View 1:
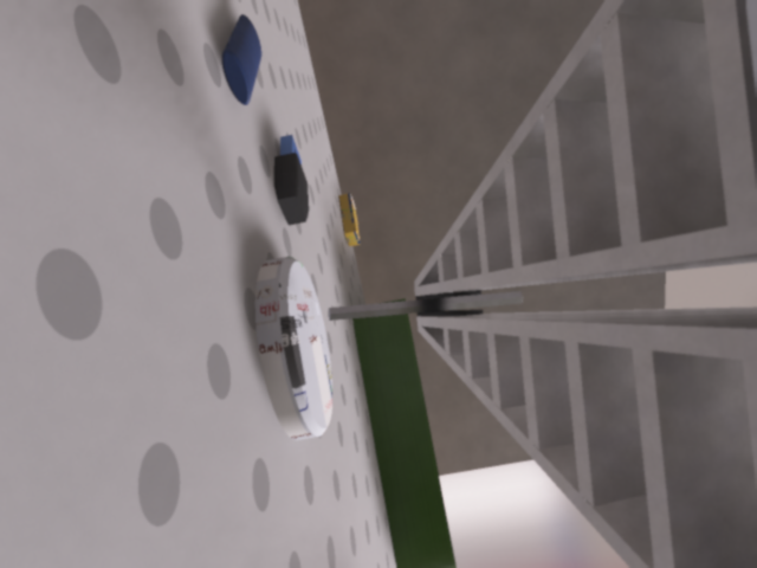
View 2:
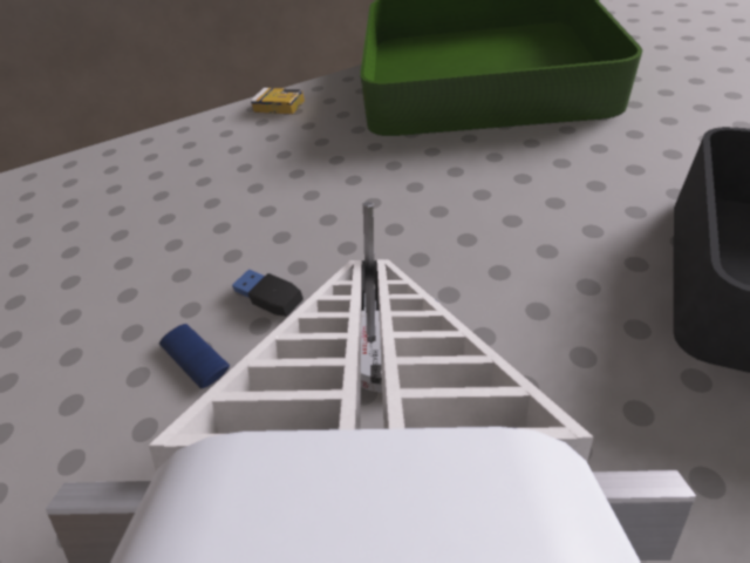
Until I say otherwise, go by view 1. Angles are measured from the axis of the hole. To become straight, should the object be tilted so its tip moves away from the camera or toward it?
It should be tilted so its tip moves away from the camera.

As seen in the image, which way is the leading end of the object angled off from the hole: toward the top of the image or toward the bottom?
top

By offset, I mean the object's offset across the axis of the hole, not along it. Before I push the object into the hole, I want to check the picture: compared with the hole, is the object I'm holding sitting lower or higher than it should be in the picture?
lower

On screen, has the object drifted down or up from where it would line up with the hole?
Down

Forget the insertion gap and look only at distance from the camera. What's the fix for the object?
Move it away from the camera.

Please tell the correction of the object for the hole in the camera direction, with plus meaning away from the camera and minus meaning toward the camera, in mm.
+3 mm
